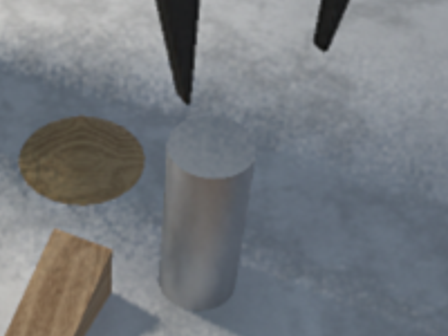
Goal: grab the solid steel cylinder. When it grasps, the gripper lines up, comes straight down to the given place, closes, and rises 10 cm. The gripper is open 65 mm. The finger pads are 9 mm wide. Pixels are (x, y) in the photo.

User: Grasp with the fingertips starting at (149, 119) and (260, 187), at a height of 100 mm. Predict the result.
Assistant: The fingers miss it, and close on air.
